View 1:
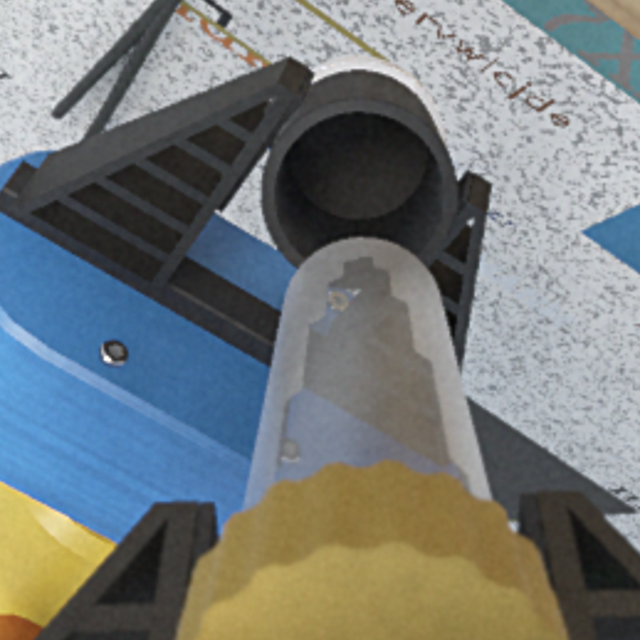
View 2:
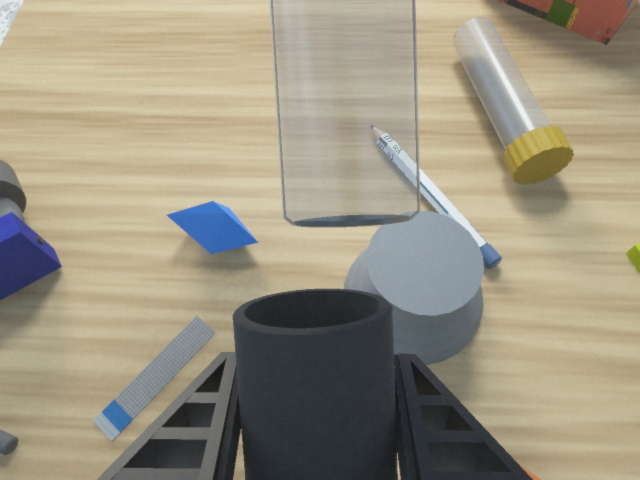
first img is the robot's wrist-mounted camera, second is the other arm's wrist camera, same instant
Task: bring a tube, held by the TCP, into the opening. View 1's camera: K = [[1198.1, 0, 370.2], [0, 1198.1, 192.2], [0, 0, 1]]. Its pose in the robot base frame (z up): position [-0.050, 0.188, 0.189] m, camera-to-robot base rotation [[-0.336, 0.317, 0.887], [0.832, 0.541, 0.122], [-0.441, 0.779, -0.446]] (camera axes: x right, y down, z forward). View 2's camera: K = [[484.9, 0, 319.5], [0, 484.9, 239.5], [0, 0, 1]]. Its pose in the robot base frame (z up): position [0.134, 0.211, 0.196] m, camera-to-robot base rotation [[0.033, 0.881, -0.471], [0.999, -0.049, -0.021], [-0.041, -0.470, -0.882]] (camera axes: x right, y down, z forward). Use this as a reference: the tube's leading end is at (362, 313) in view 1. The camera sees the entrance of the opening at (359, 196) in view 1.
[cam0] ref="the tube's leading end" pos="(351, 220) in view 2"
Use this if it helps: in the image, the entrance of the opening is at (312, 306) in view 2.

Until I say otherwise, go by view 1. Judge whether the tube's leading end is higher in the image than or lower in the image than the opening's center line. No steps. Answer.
Lower

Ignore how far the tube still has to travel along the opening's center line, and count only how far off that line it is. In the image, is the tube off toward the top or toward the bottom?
Bottom

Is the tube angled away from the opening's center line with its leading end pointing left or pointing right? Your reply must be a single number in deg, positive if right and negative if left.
0

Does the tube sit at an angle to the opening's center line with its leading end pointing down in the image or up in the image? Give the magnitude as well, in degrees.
0 deg
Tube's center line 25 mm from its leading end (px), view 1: (364, 379)
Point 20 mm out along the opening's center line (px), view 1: (360, 227)
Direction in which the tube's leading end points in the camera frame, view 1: [-0.01, -0.20, 0.98]
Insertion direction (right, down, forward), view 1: [-0.01, -0.20, 0.98]
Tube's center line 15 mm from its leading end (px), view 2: (347, 121)
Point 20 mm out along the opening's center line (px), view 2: (306, 195)
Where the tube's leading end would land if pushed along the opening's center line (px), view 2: (355, 322)
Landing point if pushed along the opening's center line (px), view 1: (361, 279)
